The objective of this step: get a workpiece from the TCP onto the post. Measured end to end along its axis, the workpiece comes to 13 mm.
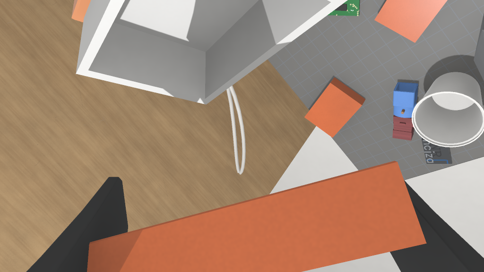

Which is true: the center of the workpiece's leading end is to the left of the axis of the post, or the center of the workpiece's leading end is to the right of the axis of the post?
Right
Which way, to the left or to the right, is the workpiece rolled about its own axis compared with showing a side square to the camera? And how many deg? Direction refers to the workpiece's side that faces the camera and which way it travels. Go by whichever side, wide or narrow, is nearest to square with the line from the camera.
Left, 11.8°
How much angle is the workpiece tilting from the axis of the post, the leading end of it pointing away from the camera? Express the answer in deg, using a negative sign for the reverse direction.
-3.7
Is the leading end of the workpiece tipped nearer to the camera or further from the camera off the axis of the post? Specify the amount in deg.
Nearer, 3.7°
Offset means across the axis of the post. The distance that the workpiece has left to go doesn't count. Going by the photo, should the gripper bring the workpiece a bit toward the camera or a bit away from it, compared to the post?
A bit toward the camera, 17.5 mm.
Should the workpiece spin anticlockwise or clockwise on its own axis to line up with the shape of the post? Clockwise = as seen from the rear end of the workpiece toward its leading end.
Anticlockwise
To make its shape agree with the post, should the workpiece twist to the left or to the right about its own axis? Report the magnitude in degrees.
Left, 42.6°
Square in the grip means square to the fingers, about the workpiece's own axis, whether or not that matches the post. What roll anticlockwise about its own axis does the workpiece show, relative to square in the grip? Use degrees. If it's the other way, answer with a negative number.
+13.9
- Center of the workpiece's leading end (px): (247, 207)
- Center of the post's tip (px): (192, 40)
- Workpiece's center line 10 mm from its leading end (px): (258, 252)
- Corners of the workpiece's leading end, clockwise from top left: (72, 246), (396, 160), (369, 179), (165, 233)
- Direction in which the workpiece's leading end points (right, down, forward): [-0.24, -0.94, 0.24]
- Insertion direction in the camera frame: [-0.02, -0.95, 0.33]
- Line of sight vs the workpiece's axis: 86.7°
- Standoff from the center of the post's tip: 31.6 mm
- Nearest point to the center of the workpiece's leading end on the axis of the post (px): (188, 194)
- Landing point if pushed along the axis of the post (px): (244, 81)
